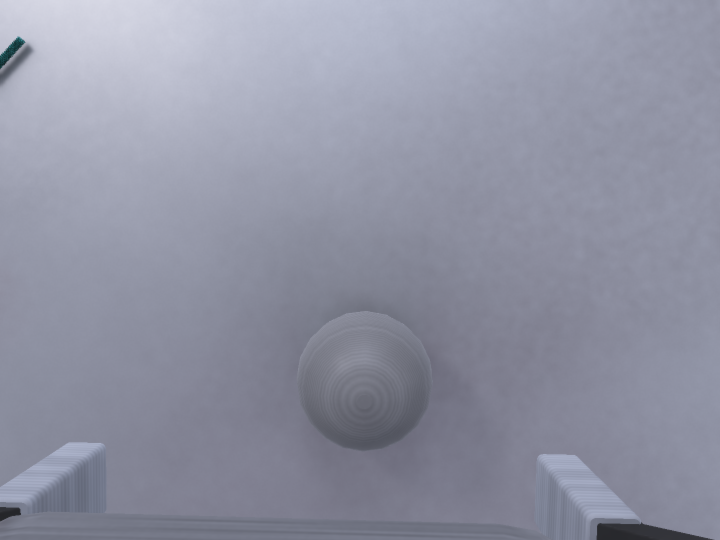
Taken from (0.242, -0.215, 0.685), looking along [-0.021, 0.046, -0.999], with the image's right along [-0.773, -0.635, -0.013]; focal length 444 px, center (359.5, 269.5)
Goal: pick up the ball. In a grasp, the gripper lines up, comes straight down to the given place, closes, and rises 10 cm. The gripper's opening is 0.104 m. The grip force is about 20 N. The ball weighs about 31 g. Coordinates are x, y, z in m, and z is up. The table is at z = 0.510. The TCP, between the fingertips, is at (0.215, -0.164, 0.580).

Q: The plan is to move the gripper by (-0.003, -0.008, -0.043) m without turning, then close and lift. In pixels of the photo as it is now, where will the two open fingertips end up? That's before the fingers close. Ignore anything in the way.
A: (201, 399) and (508, 406)

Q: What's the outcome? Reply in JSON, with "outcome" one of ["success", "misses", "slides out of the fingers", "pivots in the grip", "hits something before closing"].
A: {"outcome": "success"}

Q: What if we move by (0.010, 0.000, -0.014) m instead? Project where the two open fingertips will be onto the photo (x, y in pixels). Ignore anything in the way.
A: (108, 427) and (486, 437)

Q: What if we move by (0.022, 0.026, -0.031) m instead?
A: (59, 443) and (389, 452)

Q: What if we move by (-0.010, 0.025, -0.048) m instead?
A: (164, 478) and (458, 486)

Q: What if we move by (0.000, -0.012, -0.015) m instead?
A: (163, 417) and (540, 426)

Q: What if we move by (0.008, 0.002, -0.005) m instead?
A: (88, 452) and (497, 462)

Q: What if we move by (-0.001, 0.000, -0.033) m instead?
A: (170, 426) and (498, 434)
